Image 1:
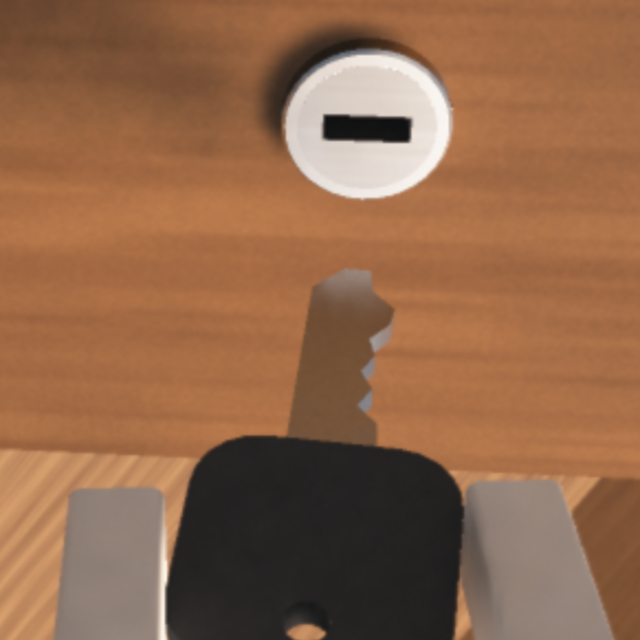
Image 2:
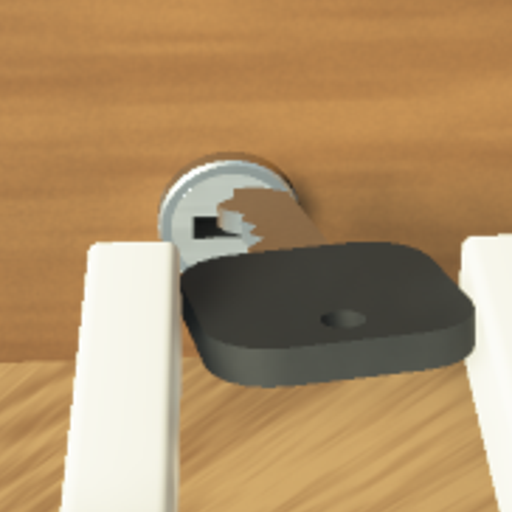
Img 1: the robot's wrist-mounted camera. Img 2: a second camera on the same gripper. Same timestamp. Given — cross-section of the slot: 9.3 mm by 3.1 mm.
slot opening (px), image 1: (366, 128)
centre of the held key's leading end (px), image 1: (357, 278)
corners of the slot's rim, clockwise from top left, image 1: (323, 113), (412, 117), (410, 143), (321, 139)
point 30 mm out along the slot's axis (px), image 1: (376, 290)
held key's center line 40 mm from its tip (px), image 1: (310, 605)
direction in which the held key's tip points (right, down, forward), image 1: [0.16, -0.69, 0.70]
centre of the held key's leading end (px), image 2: (245, 197)
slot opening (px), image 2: (230, 226)
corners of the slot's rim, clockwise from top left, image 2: (192, 216), (267, 214), (267, 236), (192, 238)
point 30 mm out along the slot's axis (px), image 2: (253, 362)
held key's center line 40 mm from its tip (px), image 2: (335, 326)
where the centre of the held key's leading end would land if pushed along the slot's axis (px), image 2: (236, 150)
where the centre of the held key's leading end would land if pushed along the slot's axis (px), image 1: (355, 214)
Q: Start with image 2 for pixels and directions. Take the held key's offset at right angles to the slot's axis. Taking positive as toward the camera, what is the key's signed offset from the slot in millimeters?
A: +10.3 mm
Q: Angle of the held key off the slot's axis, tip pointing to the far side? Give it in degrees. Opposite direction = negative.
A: 9
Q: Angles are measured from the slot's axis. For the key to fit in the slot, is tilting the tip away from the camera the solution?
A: No
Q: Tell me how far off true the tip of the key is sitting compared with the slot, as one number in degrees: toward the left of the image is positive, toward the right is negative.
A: 8°
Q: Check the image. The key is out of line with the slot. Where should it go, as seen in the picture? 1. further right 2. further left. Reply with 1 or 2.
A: 2
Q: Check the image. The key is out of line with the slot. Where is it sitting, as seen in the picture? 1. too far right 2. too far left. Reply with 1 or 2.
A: 1
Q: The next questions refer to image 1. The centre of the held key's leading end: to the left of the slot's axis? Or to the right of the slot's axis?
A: left
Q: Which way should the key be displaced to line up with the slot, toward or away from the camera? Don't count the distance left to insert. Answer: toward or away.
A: toward
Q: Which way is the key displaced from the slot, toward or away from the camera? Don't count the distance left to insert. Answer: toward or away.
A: away
